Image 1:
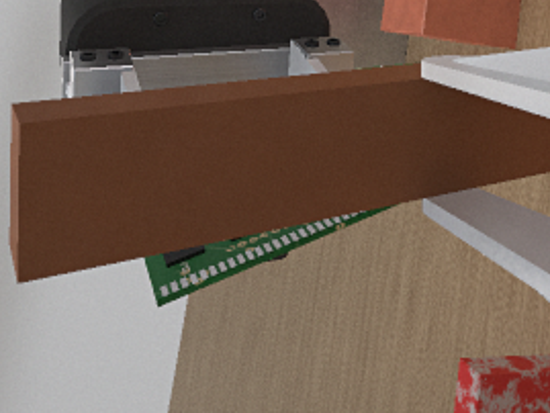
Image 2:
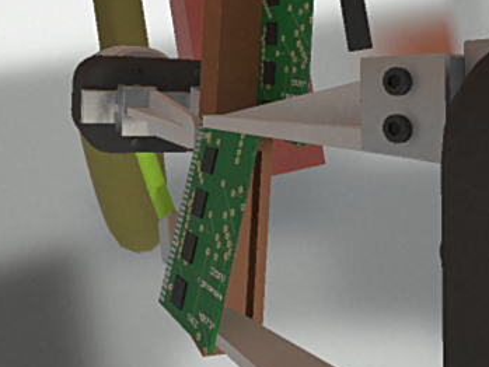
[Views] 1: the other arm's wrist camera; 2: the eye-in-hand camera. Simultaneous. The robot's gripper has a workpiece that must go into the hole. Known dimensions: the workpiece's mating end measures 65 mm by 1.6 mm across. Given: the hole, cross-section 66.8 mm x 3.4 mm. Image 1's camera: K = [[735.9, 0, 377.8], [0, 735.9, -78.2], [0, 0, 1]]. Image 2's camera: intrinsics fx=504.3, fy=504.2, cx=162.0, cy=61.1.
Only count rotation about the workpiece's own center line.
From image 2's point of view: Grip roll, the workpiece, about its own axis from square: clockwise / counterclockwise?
Clockwise

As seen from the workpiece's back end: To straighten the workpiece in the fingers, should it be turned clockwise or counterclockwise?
Counterclockwise

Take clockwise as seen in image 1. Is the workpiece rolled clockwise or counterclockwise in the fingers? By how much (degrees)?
14 deg counterclockwise

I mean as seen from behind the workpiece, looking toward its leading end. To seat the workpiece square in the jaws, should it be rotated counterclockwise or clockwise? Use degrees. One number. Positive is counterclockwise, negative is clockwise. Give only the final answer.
14
